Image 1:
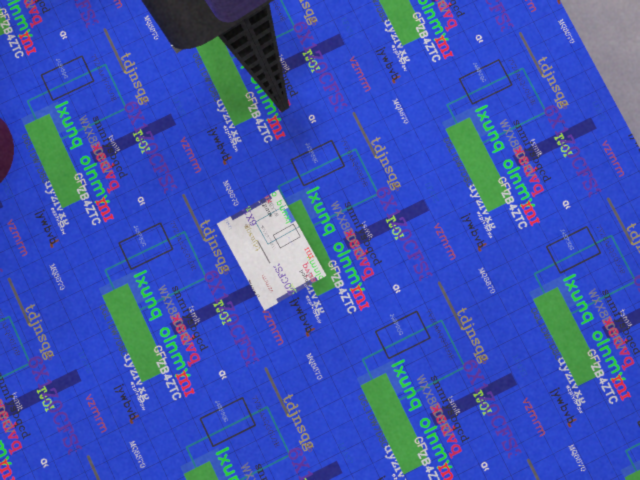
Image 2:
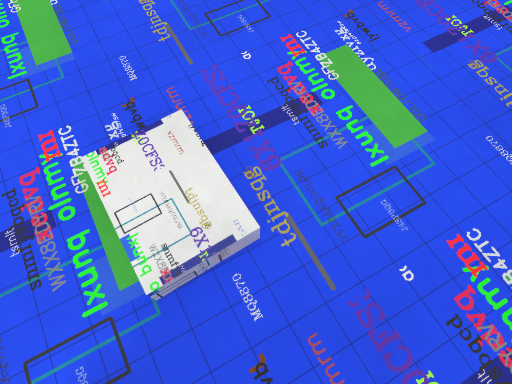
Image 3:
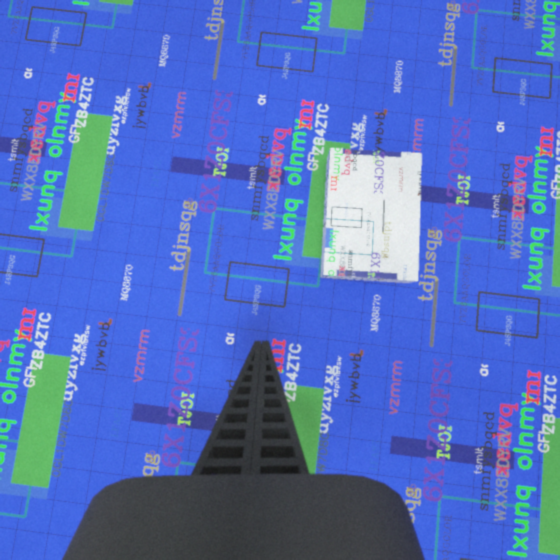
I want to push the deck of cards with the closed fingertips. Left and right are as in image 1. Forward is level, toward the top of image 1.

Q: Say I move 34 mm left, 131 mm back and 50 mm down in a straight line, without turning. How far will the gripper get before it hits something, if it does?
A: About 122 mm
